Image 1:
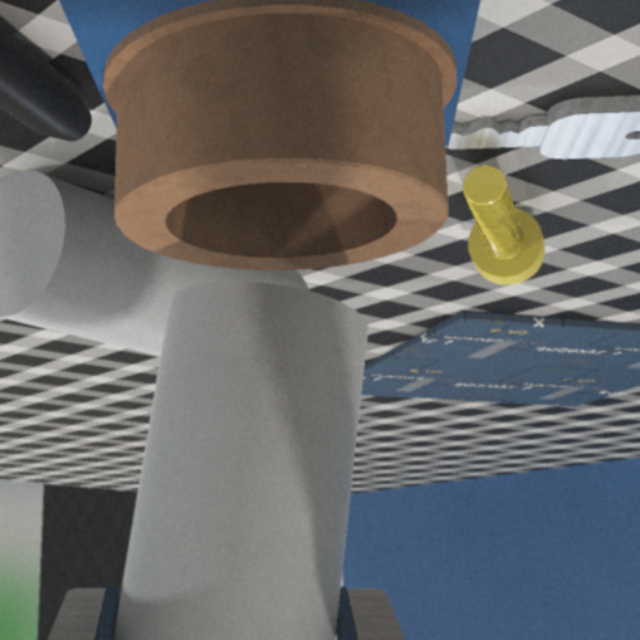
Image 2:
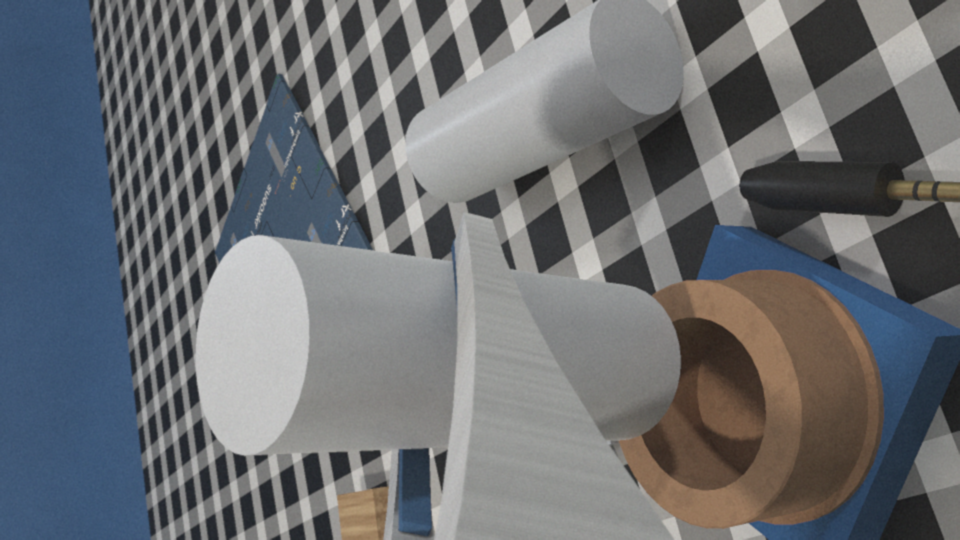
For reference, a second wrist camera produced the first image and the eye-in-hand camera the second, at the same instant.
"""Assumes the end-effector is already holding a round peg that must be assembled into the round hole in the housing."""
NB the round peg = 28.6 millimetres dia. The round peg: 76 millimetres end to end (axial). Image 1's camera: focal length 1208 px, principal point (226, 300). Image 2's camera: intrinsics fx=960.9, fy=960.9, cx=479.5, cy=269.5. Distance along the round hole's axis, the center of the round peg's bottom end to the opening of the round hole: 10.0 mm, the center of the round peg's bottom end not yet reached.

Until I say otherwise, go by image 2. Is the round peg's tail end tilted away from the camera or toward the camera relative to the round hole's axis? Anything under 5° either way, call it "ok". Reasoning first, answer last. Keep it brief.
Tip at (615, 361)
50 mm back along its center line: (405, 351)
If it were straight, that would be at (380, 377)
The difference has a component of 23.6 px toward the camera
At about 3.37 px/mm, that's 23.6 / 3.37 = 7.0 mm
Its tail end leans asin(7.0 / 50) = 8° that way, so its tip points away from the camera
So: toward
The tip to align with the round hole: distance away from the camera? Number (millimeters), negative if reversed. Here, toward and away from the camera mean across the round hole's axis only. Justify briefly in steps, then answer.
Image 2: tip at (615, 361), round hole at (695, 403)
Image 1: tip at (268, 317), round hole at (280, 223)
Let g be the gap along the axis, d the offset away from image 2's camera, and s the offset downward in image 2
s ≈ -8.7 mm
In image 2 it looks 13.2 mm out along the axis: 0.67 g + 0.74 d + 0.03 s = 13.2
In image 1 it looks 13.5 mm out along the axis: 0.95 g + 0.27 d - 0.19 s = 13.5
Solving: g = 9.8 mm, d = 9.3 mm
So: -9.3
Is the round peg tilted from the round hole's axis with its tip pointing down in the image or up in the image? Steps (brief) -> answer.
Tip at (615, 361)
50 mm back along its center line: (405, 351)
If it were straight, that would be at (380, 377)
The difference has a component of 22.4 px up in the image
At about 6.6 px/mm, that's 22.4 / 6.6 = 3.4 mm
Its tail end leans asin(3.4 / 50) = 4° that way, so its tip points down in the image
So: down
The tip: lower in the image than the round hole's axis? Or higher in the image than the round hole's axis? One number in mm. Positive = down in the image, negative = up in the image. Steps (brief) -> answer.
Tip at (615, 361), round hole at (695, 403)
Gap along the axis ≈ 10.0 mm
Pushed straight in, it lands at (653, 359)
Its miss has a component of 47.3 px up in the image
Scale that way ≈ 5.41 px/mm
Offset = 47.3 / 5.41 = 8.7 mm
So: -8.7
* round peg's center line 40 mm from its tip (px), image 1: (229, 601)
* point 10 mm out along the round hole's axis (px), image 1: (281, 294)
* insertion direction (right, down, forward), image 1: [0.00, -0.96, 0.26]
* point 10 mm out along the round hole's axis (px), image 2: (656, 407)
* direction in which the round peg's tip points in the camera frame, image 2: [0.73, 0.10, 0.68]
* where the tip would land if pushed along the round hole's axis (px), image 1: (267, 251)
